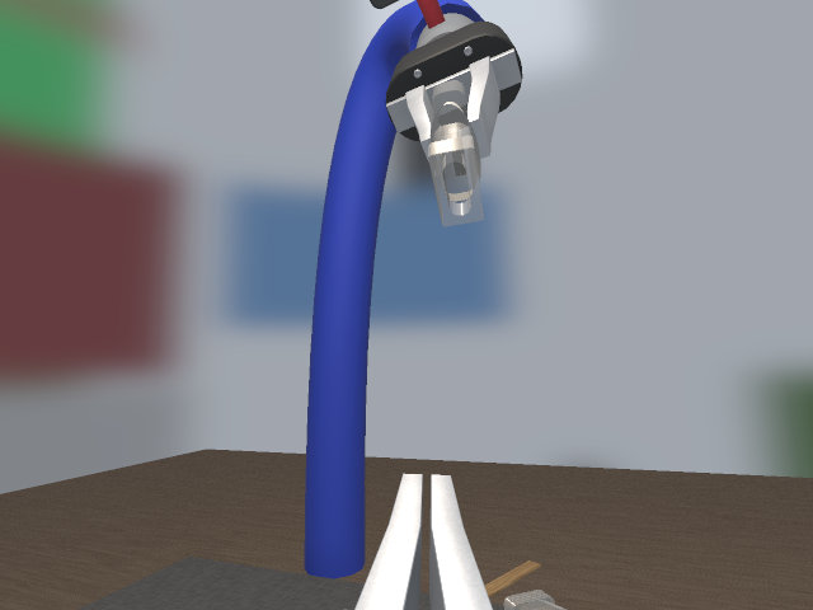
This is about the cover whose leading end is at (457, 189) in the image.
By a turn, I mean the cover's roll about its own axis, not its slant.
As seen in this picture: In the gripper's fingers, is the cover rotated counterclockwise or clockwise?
clockwise

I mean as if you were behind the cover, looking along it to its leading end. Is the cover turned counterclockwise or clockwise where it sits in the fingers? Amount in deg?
counterclockwise, 10.1°

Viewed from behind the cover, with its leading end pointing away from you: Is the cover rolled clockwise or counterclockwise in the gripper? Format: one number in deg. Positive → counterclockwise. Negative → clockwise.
10.1

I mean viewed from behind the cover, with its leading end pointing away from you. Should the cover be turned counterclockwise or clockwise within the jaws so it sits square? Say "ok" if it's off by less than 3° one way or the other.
clockwise
